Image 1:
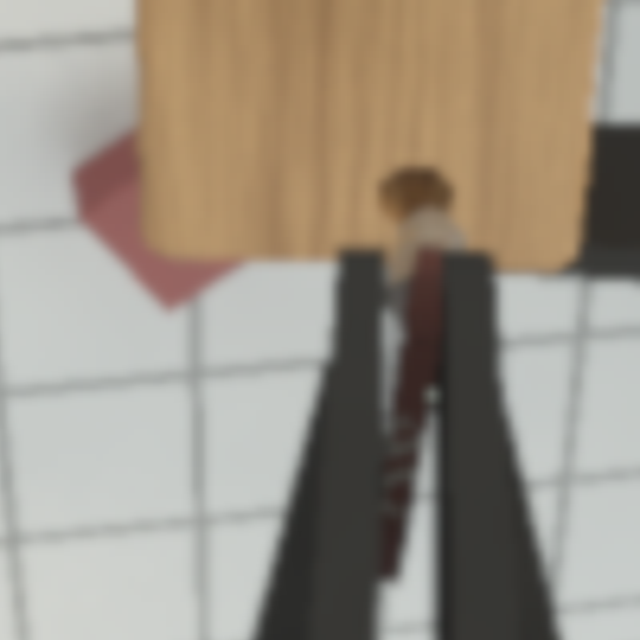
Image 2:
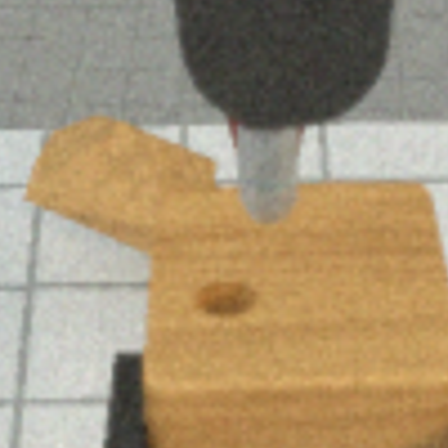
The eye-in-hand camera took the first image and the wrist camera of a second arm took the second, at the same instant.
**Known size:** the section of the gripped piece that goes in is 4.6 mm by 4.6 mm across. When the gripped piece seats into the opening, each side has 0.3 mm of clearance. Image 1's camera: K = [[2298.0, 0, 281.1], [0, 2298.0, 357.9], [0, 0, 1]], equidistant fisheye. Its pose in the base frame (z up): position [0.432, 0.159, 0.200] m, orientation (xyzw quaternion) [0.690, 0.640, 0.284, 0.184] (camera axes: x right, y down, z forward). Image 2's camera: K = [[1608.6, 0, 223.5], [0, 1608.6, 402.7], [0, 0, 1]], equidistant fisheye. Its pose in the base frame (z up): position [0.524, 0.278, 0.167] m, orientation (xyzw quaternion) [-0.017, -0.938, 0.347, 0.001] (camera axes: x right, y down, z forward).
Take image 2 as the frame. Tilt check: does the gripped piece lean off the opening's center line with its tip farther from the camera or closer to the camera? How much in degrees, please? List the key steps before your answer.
If it were straight, the gripped piece would be seen about 59° from end-on
It's seen about 64° from end-on
Its rear end leans 64 - 59 = 5° farther from the camera, so its tip points closer to the camera
Answer: 5 degrees closer
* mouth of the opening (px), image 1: [415, 197]
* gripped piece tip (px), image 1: [432, 226]
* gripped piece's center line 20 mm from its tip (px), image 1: [406, 430]
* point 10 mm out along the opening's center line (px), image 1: [415, 287]
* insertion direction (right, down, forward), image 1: [0.05, -0.64, 0.76]
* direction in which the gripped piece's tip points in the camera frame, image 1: [0.13, -0.64, 0.76]
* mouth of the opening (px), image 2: [225, 298]
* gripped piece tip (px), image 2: [269, 215]
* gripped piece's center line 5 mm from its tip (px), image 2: [268, 157]
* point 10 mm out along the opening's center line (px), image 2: [221, 192]
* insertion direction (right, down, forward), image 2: [0.04, 0.79, 0.61]
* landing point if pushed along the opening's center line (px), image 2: [272, 303]
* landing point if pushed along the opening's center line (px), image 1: [432, 152]
